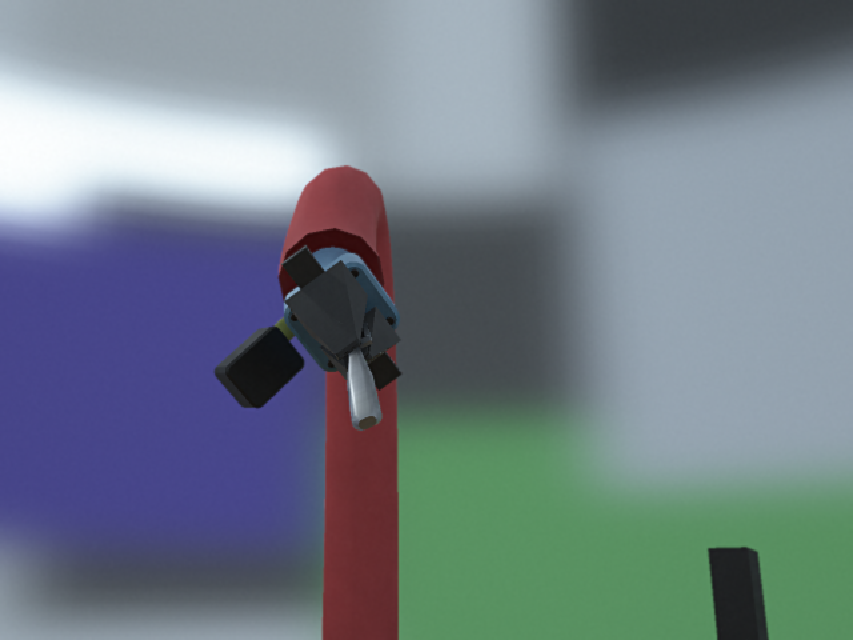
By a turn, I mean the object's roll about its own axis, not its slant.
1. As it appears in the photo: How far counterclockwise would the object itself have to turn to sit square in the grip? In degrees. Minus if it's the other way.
12
